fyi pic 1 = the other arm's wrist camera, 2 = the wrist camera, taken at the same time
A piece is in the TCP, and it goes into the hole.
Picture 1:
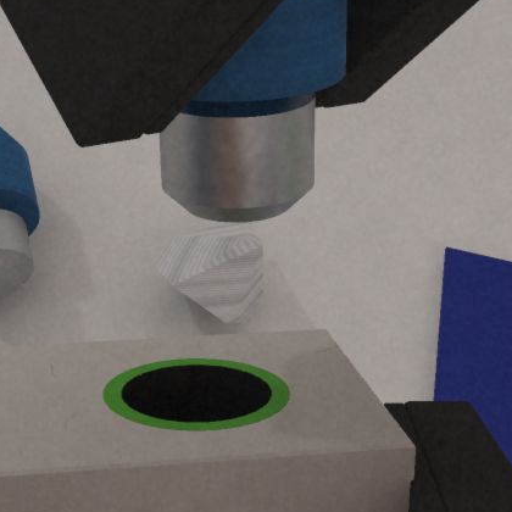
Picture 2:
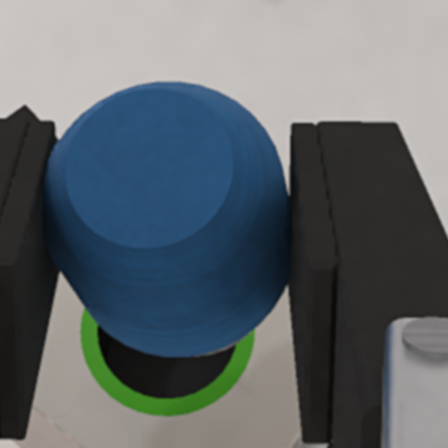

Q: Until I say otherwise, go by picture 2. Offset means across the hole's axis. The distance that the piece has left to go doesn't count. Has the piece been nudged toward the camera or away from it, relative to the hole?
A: Toward it

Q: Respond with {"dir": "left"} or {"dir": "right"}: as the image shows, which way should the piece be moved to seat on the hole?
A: {"dir": "left"}

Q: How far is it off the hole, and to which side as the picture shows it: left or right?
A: 4.0 mm to the right

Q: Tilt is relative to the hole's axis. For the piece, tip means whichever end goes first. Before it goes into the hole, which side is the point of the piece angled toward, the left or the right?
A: It's angled toward the right.

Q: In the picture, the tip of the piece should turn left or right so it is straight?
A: left

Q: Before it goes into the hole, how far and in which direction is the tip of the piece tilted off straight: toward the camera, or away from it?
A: 2° away from the camera

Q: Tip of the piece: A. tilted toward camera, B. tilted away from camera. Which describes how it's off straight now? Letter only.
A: B
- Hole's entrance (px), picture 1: [196, 392]
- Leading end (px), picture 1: [238, 203]
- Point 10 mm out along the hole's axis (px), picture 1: [196, 305]
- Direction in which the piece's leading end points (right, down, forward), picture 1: [0.03, 0.91, 0.42]
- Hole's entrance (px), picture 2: [167, 329]
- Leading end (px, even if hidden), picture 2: [199, 285]
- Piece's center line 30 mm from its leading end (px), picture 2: [156, 185]
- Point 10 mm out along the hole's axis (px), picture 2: [163, 300]
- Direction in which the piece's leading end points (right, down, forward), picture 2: [0.13, 0.45, 0.89]
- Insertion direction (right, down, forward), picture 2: [0.04, 0.49, 0.87]
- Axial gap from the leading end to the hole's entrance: 20.8 mm
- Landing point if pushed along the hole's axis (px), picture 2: [203, 346]
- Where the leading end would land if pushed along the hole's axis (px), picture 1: [236, 386]
